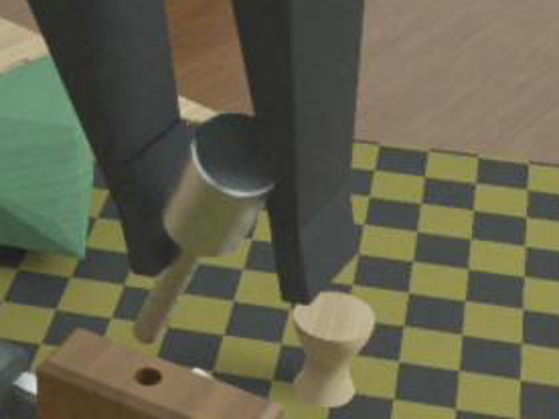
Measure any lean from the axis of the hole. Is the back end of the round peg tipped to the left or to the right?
right
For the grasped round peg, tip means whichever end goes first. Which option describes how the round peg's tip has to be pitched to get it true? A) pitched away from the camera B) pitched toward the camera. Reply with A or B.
B
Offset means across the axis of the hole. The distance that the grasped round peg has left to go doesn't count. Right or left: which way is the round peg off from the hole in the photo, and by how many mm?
Left, 0.8 mm
